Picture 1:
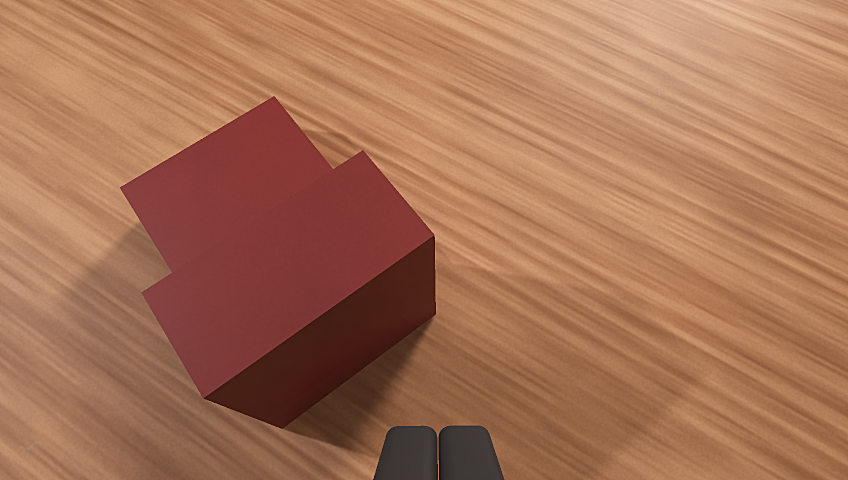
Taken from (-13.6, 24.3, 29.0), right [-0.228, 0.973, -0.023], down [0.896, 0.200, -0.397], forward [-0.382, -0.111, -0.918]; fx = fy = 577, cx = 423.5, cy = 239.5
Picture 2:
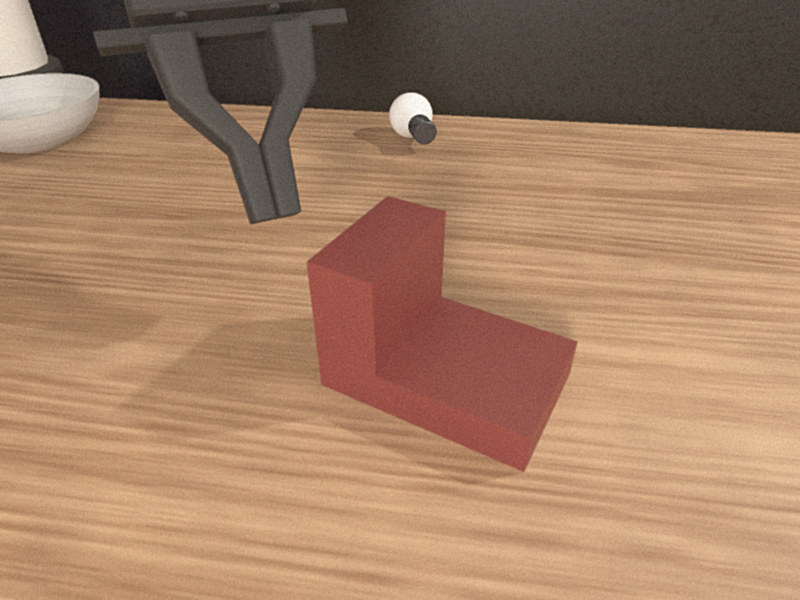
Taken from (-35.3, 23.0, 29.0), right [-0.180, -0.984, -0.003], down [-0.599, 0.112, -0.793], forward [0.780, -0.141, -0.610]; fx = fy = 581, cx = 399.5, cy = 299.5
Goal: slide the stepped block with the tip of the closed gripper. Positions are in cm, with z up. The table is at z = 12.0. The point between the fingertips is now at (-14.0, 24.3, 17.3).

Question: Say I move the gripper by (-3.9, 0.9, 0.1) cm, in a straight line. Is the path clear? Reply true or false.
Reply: true

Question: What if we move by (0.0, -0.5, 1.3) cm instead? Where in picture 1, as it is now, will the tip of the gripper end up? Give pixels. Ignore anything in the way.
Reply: (407, 459)

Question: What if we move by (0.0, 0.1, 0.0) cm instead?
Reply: (444, 470)
